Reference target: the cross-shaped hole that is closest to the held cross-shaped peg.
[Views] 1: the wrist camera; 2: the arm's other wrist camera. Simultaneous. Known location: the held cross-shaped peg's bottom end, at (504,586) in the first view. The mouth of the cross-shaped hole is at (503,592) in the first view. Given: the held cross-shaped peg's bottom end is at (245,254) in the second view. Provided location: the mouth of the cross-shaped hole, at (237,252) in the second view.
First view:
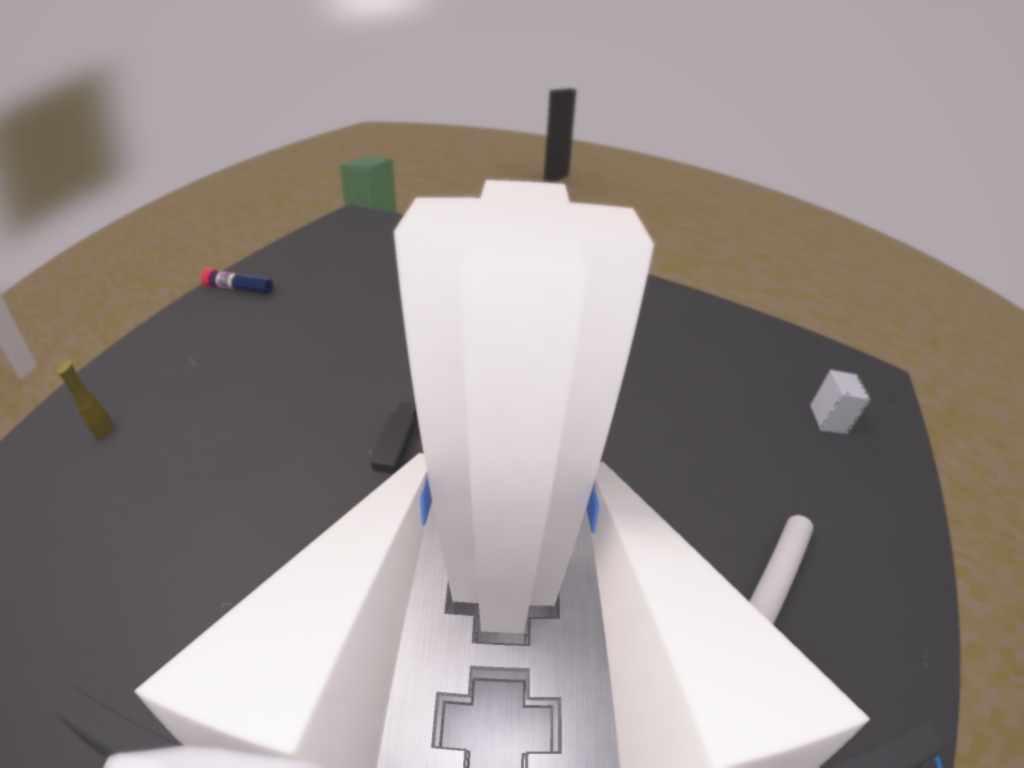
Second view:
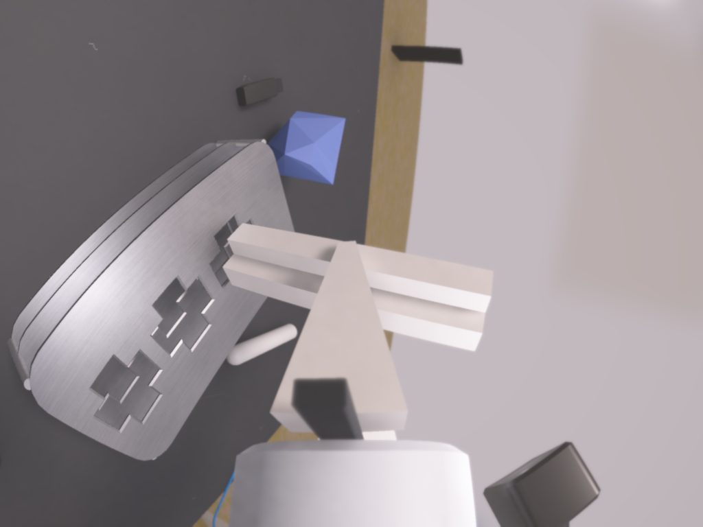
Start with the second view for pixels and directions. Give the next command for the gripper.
It's lined up and straight, so slide it straight in.
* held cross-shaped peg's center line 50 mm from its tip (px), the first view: (508,515)
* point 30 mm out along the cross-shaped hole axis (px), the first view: (505,557)
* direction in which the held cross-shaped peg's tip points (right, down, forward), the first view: [-0.04, 0.75, 0.66]
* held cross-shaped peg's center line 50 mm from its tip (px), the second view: (320,273)
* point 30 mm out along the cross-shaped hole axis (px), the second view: (277,262)
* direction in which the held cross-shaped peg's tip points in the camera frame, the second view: [-0.92, -0.19, 0.33]
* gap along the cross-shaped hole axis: 6.4 mm
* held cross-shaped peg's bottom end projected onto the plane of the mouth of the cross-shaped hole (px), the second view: (237,252)
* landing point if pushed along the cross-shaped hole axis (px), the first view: (503,592)
